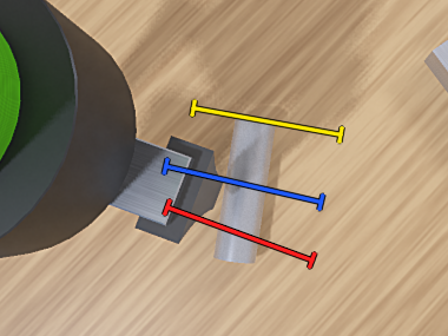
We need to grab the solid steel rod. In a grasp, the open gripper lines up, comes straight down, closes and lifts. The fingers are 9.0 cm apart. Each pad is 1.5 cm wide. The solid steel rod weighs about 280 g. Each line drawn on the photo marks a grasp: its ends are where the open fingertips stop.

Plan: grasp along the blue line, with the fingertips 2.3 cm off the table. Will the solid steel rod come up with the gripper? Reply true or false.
false
